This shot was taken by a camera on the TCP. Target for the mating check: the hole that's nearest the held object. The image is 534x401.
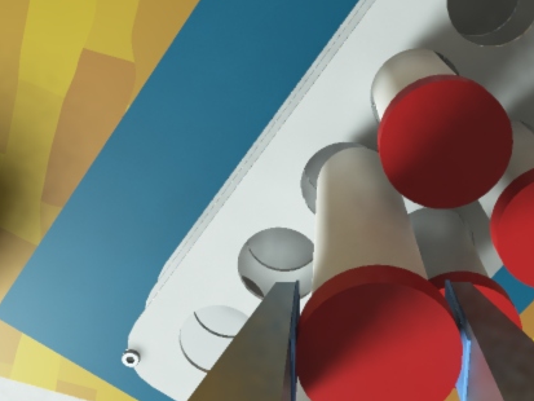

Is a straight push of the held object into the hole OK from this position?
Not yet. Shift the held object 3.4 mm to the left. Then guide it straight in.
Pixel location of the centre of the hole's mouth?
(345, 184)
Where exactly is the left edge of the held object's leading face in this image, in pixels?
(321, 188)
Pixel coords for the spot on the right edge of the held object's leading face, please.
(392, 181)
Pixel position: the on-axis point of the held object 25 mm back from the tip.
(360, 214)
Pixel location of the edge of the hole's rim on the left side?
(301, 189)
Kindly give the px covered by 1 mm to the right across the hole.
3.5
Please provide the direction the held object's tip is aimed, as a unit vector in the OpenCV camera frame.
[0.00, -0.34, 0.94]
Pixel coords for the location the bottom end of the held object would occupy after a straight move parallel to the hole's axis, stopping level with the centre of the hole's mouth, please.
(356, 184)
